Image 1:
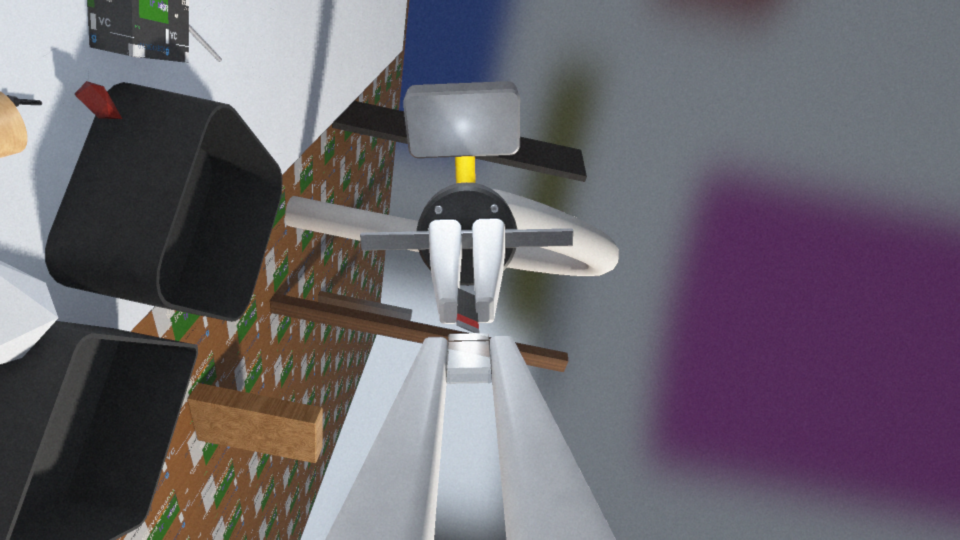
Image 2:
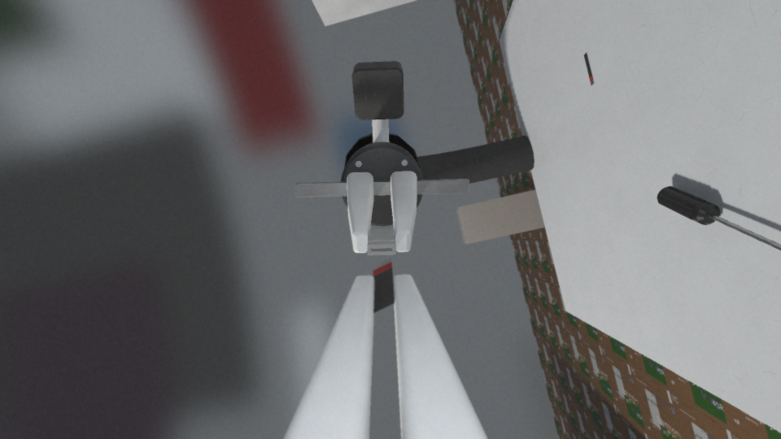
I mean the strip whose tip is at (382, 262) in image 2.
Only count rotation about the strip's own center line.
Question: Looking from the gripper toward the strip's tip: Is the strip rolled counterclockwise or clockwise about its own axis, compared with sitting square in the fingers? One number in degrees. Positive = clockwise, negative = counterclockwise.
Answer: -26
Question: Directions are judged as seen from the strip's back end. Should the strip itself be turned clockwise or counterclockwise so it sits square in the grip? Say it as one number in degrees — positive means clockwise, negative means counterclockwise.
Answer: 26
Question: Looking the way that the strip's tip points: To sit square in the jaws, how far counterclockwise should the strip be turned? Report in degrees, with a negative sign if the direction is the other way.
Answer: -26
